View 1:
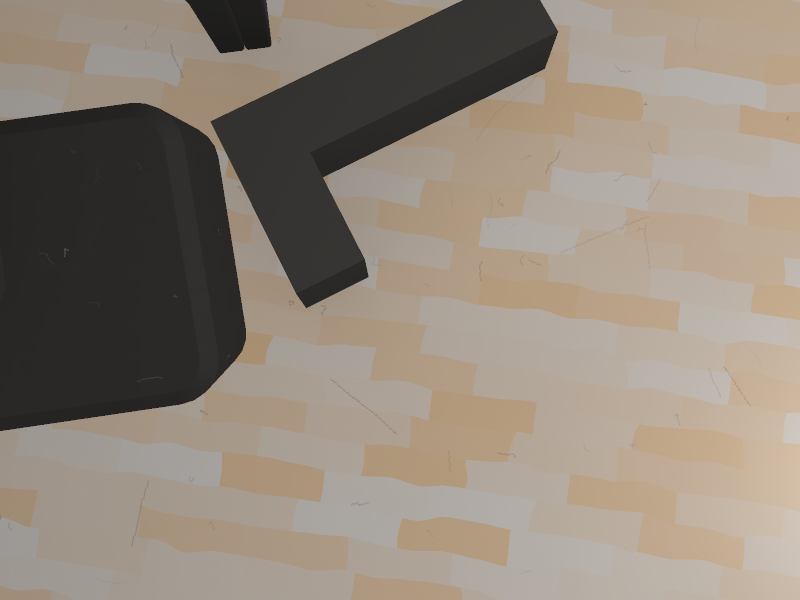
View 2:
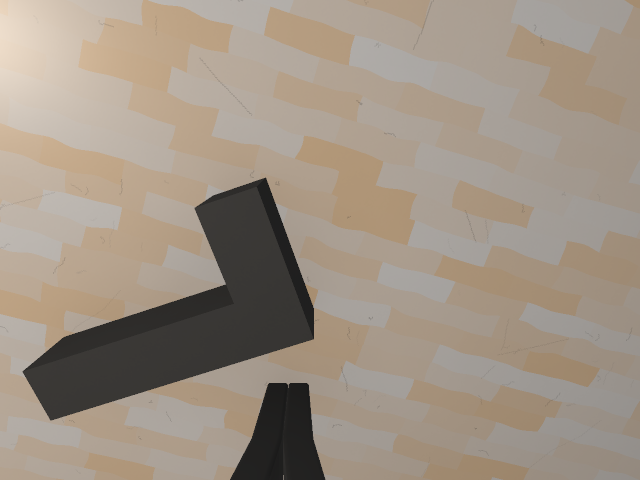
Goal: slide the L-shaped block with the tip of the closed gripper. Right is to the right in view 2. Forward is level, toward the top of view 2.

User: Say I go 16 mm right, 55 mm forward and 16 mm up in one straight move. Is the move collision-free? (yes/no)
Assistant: no
